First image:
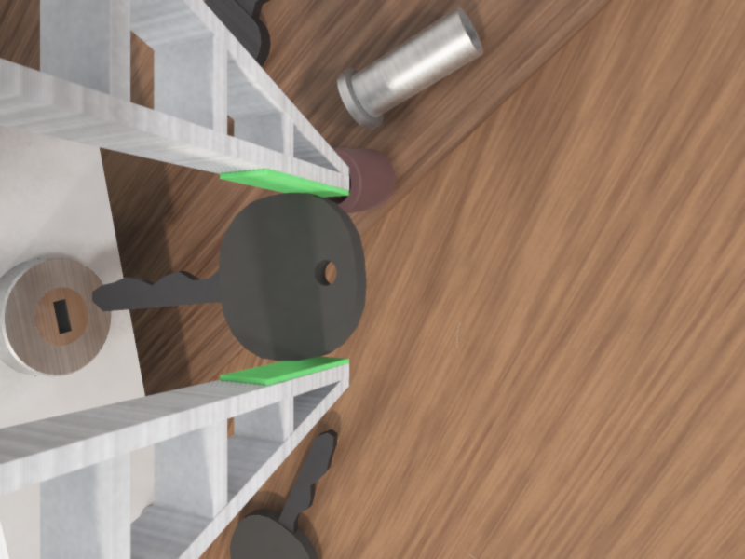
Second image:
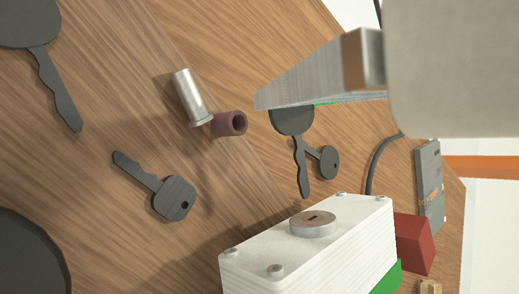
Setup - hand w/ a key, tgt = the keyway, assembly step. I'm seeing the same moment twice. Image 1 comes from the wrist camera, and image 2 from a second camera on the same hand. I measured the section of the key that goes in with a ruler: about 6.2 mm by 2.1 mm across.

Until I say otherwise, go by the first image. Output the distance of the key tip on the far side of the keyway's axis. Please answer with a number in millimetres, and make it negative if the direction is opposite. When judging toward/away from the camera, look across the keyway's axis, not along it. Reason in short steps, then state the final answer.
The first image: tip at (96, 296), keyway at (62, 316)
The second image: tip at (305, 198), keyway at (312, 218)
Let g be the gap along the axis, d the offset away from the first image's camera, and s the offset downward in the first image
s ≈ -4.0 mm
In the first image it looks 6.0 mm out along the axis: 0.58 g + 0.81 d + 0.02 s = 6.0
In the second image it looks 9.9 mm out along the axis: 0.94 g + 0.27 d + 0.23 s = 9.9
Solving: g = 11.8 mm, d = -0.9 mm
So: -0.9
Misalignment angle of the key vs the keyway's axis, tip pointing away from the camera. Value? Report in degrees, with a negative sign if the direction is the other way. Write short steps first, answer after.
Tip at (96, 296)
50 mm back along its center line: (304, 275)
If it were straight, that would be at (307, 290)
The difference has a component of 2.3 px towards the camera
At about 3.43 px/mm, that's 2.3 / 3.43 = 0.7 mm
Its tail end leans asin(0.7 / 50) = 1° that way, so its tip points away from the camera
So: 1
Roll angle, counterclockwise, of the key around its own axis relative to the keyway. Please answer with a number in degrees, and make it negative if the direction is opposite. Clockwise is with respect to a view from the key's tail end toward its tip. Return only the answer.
-11
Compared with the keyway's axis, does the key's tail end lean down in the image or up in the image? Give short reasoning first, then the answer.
Tip at (96, 296)
50 mm back along its center line: (304, 275)
If it were straight, that would be at (307, 290)
The difference has a component of 14.4 px up in the image
At about 6.21 px/mm, that's 14.4 / 6.21 = 2.3 mm
Its tail end leans asin(2.3 / 50) = 3° that way, so its tip points down in the image
So: Up
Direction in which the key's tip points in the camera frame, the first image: [-0.88, 0.08, 0.46]
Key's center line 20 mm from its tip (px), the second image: (299, 160)
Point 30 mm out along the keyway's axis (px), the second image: (305, 162)
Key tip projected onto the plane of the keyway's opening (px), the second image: (307, 220)
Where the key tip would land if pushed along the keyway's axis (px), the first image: (58, 297)
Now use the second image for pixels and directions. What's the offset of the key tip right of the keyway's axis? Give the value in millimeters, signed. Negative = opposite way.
-2.5
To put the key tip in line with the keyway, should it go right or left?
Right
